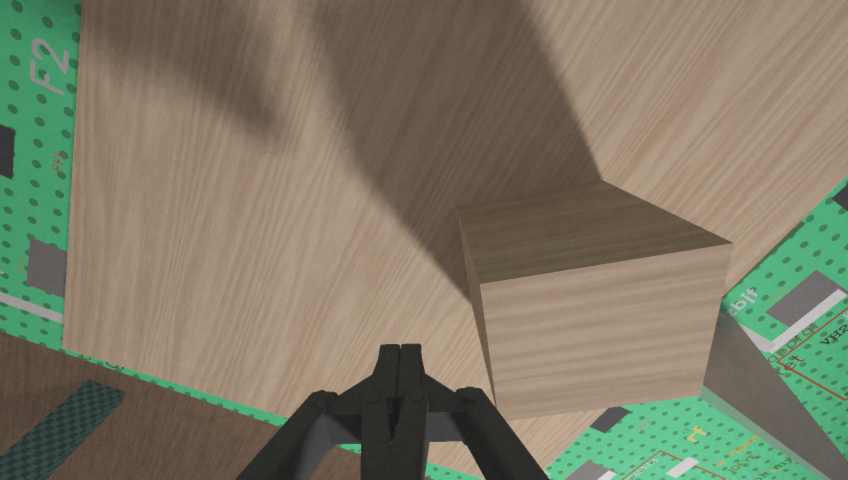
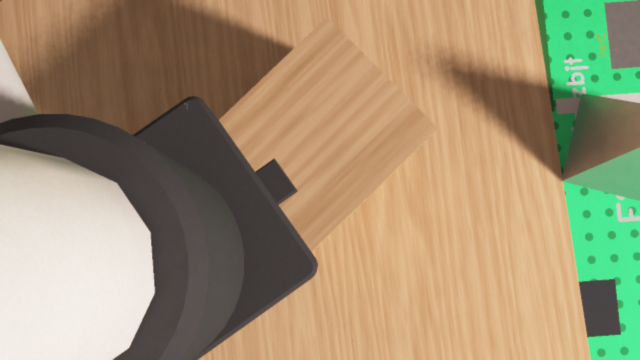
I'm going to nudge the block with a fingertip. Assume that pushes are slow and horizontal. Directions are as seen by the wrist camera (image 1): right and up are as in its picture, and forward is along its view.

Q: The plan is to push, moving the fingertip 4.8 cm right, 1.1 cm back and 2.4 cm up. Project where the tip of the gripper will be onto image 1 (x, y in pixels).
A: [550, 296]

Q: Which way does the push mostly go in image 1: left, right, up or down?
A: right

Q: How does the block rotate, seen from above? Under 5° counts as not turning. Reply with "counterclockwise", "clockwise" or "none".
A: clockwise

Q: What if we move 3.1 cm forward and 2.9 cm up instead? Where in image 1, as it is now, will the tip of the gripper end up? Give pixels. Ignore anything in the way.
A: [406, 269]

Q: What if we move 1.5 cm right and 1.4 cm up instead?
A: [443, 320]
